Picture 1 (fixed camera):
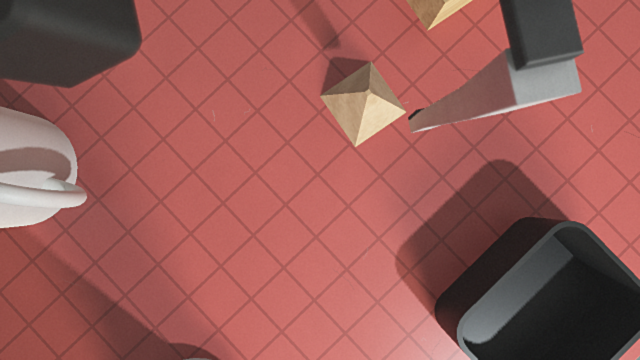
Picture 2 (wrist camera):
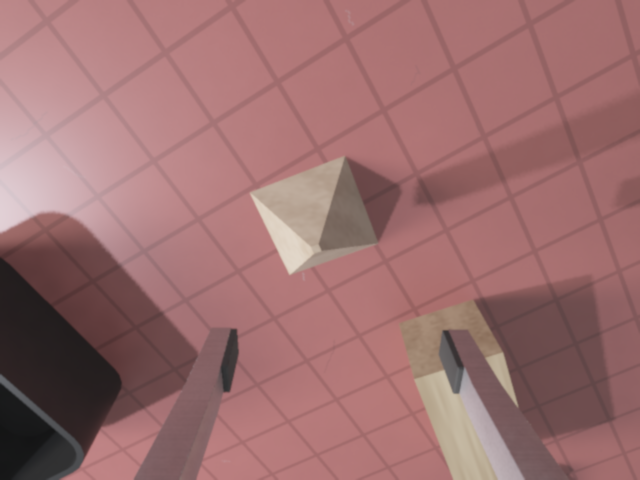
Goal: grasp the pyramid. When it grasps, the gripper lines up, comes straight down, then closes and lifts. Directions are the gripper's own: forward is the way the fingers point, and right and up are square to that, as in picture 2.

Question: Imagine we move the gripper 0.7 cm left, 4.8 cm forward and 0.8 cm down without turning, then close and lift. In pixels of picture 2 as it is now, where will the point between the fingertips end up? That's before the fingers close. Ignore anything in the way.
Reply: (317, 288)

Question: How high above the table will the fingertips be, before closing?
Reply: 2.0 cm

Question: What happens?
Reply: The fingers miss it, and close on air.

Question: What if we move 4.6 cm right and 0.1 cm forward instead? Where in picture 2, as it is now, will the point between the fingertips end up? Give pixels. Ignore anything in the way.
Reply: (473, 340)

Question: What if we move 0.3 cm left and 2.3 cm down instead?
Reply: (329, 392)

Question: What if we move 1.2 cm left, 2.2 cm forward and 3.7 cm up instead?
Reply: (304, 216)

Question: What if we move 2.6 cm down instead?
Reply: (337, 398)

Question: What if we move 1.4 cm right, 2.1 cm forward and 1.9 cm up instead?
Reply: (376, 262)

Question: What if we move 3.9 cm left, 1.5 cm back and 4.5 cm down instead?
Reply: (227, 470)

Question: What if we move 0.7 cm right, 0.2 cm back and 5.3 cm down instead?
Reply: (352, 455)

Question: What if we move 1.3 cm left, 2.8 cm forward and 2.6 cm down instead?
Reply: (303, 349)
